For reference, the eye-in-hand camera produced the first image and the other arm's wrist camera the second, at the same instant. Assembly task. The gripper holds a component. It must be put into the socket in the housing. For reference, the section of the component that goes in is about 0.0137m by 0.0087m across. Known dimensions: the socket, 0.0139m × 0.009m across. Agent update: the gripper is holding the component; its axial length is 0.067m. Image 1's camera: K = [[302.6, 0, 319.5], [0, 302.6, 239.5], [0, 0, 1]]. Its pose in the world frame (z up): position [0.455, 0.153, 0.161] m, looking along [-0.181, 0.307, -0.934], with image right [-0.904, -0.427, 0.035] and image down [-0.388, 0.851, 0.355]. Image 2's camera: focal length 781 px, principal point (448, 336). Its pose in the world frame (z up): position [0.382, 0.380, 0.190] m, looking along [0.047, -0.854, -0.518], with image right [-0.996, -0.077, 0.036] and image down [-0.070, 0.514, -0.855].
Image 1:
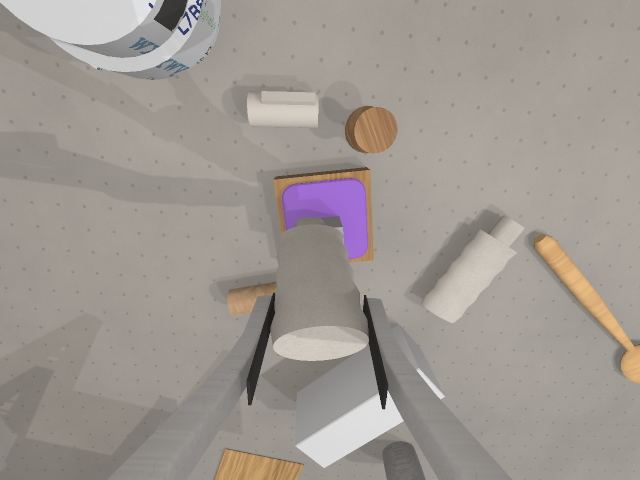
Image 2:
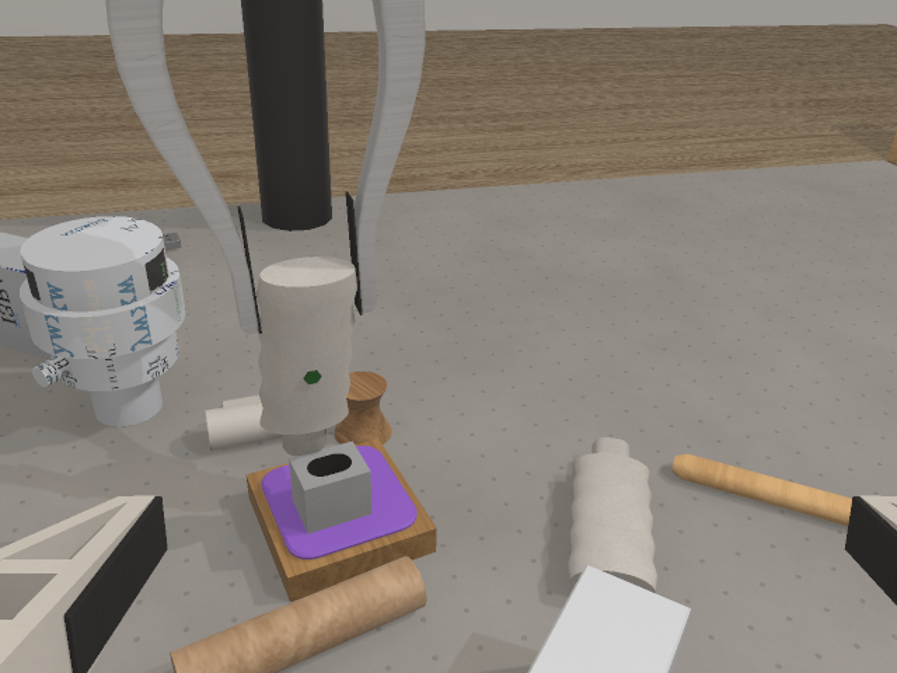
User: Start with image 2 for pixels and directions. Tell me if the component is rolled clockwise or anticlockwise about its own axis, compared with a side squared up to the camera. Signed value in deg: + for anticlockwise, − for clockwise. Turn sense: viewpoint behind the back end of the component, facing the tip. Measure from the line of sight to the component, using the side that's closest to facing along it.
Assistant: 15
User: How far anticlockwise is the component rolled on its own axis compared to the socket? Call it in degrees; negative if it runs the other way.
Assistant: -4
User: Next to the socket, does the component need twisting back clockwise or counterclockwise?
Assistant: counterclockwise
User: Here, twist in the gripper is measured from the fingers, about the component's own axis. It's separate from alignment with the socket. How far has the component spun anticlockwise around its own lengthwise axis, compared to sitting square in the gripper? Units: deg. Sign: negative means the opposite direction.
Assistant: 2
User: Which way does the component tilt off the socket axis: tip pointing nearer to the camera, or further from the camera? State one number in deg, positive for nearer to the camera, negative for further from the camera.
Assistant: -9
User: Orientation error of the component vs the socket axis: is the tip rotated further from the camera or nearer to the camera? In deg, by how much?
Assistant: 9° further
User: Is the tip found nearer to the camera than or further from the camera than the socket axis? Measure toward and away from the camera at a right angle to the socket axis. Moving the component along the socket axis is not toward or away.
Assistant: further
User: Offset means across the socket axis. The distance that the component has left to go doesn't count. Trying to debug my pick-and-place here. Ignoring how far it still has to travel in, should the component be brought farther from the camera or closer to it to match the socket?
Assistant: Closer
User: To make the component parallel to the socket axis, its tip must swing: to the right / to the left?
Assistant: right
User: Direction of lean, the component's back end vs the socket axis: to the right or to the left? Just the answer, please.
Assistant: right
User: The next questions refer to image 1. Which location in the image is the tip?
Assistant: (309, 225)
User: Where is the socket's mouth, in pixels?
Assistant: (321, 245)
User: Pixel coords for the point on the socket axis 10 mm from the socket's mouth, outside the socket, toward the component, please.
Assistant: (322, 253)
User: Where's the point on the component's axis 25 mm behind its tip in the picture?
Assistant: (312, 256)
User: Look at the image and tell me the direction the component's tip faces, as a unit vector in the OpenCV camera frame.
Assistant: [-0.08, -0.50, 0.86]
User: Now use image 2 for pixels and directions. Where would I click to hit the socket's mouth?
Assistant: (329, 464)
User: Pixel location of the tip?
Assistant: (304, 444)
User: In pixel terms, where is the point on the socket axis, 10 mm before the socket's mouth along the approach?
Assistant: (328, 439)
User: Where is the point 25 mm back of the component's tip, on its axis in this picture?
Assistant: (305, 386)
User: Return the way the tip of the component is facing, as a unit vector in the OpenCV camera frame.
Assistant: [-0.13, 0.77, 0.63]
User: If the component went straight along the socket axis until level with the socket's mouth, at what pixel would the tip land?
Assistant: (304, 448)
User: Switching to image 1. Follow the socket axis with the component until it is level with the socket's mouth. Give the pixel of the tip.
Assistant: (309, 224)
